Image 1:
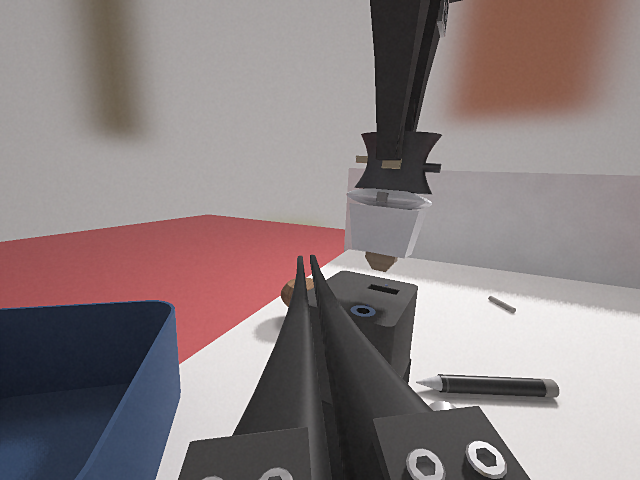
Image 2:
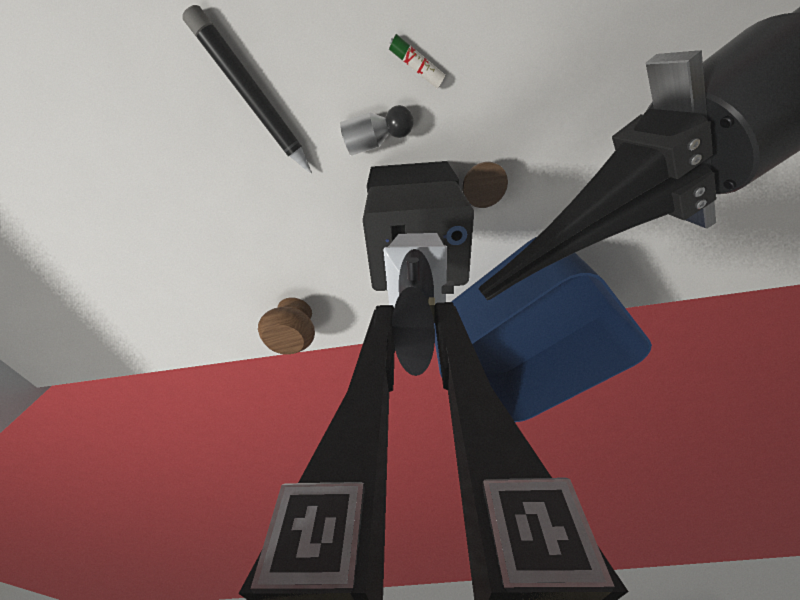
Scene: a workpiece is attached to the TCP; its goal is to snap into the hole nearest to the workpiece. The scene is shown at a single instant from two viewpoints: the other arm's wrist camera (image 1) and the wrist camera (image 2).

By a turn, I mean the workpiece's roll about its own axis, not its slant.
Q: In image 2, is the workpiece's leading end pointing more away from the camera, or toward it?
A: away
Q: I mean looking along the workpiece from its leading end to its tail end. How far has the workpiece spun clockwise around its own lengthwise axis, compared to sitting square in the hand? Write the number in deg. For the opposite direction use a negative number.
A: 0
